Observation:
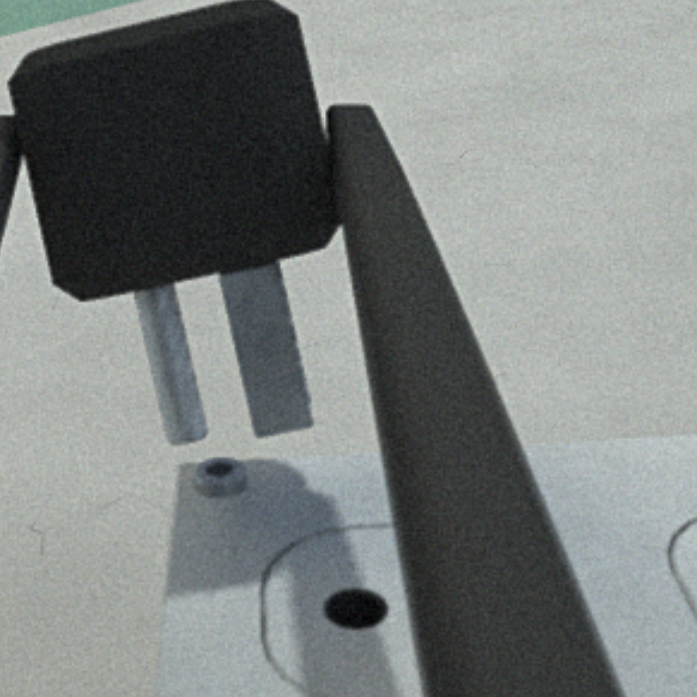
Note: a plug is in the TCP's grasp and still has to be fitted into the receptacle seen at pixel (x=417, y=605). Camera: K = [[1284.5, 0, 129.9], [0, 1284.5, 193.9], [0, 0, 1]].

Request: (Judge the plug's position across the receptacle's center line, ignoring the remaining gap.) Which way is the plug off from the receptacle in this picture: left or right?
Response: left

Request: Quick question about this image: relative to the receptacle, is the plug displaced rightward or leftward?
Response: It's displaced leftward.

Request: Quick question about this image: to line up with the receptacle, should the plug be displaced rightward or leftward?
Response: It should be displaced rightward.

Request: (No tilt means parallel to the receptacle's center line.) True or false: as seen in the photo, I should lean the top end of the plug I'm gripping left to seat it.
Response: False

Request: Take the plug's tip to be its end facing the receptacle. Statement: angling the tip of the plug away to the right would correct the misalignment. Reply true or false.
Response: false

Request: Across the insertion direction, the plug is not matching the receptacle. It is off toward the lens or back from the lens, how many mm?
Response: Back from the lens, 21 mm.

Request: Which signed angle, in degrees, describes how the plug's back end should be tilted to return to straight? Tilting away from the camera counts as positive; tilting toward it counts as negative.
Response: -19°

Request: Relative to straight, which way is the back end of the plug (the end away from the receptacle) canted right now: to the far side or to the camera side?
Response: Far side
